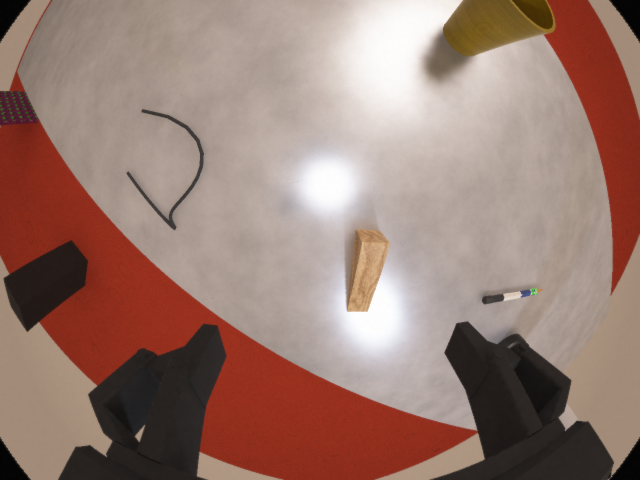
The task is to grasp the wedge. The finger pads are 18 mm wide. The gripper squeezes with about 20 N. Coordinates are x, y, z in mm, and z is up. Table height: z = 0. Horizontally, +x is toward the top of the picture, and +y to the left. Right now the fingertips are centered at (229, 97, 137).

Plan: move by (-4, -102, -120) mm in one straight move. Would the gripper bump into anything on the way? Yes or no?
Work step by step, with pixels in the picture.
Path of the gripper's tip: (341, 348) to (437, 246)
Height above the table: 137 mm to 17 mm
After 135 mm, a finger hits the wedge at (379, 243).
Answer: Yes
